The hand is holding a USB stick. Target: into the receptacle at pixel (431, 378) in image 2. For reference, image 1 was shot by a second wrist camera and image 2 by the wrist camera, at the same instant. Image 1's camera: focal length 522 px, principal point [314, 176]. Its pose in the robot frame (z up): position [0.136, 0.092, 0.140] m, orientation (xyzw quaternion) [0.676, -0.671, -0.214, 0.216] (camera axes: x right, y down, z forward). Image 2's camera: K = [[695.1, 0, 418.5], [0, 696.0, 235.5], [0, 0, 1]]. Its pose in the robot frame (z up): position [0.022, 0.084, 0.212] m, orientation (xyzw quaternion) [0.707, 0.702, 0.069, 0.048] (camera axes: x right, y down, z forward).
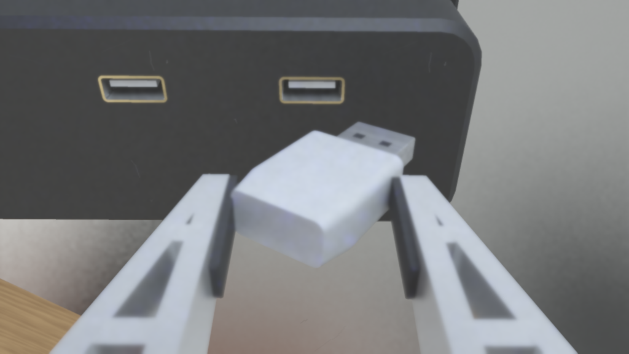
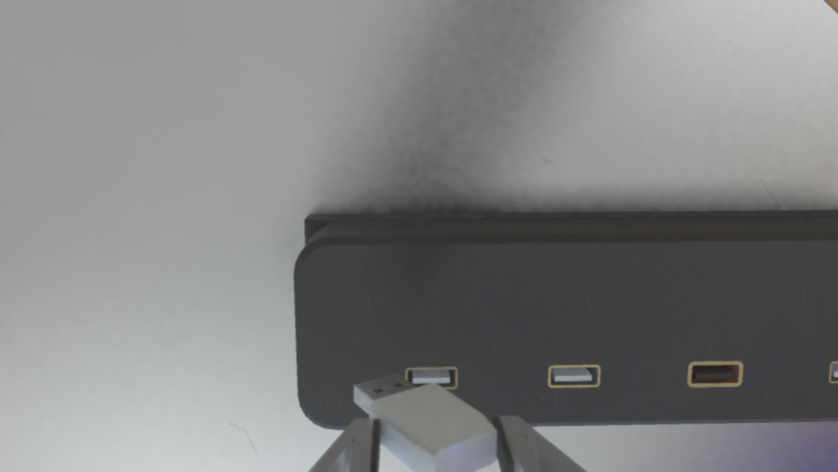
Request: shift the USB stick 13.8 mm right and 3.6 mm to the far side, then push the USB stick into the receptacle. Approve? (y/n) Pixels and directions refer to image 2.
No. Tilt the USB stick's back end 33° left and 7° to the near side, pivoting on its leading end. Then make that move, and guide it straight in.
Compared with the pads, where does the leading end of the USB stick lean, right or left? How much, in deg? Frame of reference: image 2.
left, 33°
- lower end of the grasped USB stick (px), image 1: [384, 139]
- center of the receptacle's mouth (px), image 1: [311, 90]
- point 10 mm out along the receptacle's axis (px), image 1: [311, 113]
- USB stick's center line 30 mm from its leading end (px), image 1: [294, 212]
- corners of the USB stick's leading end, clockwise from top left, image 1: [357, 121], [415, 137], [412, 159], [356, 141]
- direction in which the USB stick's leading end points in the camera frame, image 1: [0.54, -0.41, 0.74]
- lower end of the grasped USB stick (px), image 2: [375, 387]
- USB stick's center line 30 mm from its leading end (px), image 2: [452, 445]
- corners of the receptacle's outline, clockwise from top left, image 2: [407, 369], [455, 368], [455, 387], [407, 387]
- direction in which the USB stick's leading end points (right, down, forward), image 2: [-0.57, -0.22, 0.79]
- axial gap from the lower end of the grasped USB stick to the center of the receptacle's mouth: 13.9 mm
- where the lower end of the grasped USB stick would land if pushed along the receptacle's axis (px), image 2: [377, 366]
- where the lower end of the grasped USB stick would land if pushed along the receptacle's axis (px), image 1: [377, 105]
